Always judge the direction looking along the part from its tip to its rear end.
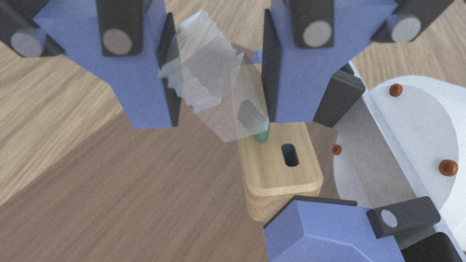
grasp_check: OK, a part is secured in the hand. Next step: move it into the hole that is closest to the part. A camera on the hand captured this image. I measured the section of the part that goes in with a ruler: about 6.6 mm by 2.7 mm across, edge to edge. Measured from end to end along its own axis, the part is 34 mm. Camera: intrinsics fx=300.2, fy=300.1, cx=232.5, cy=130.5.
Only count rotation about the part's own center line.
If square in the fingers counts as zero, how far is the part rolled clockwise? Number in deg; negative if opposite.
-17

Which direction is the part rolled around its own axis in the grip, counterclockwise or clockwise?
counterclockwise
